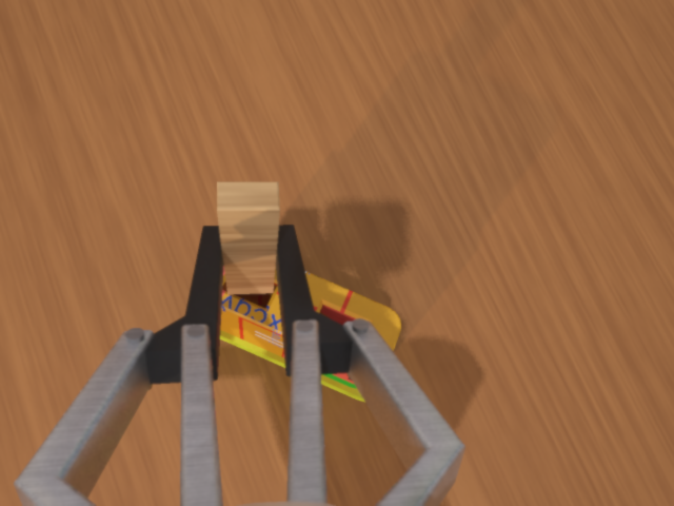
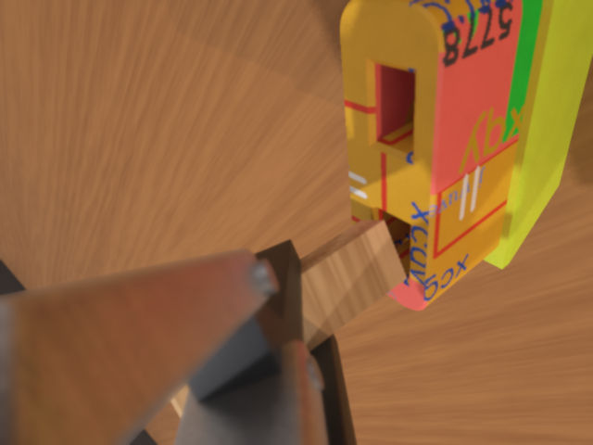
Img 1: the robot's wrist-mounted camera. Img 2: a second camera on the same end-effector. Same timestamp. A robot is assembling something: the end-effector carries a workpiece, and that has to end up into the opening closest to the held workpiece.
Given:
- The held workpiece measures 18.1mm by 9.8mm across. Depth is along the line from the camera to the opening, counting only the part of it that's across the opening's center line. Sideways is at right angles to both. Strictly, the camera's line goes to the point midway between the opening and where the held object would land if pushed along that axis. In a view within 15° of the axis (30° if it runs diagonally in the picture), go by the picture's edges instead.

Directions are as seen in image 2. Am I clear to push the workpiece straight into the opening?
Not yet. Roll the workpiece 27° clockwise, as seen from its back end. Then push it straight in.
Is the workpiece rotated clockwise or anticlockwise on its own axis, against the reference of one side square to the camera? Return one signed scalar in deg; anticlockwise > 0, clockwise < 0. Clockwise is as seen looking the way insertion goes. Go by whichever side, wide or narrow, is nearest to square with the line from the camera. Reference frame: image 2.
-25
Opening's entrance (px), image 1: (249, 285)
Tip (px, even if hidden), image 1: (250, 282)
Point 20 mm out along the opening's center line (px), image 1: (249, 266)
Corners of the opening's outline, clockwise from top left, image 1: (233, 263), (277, 283), (265, 307), (220, 287)
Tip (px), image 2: (385, 247)
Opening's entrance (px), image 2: (390, 246)
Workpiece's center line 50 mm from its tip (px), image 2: (238, 349)
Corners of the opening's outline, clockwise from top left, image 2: (374, 209), (407, 226), (406, 281), (375, 262)
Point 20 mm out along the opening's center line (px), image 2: (339, 282)
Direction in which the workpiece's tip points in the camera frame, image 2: [0.78, -0.46, 0.43]
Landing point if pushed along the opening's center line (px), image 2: (388, 245)
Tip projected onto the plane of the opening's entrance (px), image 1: (250, 284)
